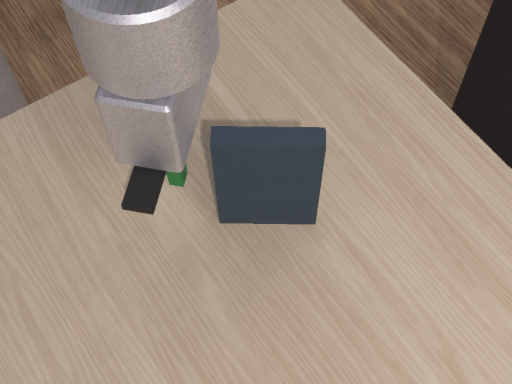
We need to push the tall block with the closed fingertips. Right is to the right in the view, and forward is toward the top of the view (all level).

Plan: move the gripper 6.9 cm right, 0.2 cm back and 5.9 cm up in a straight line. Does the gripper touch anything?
Yes
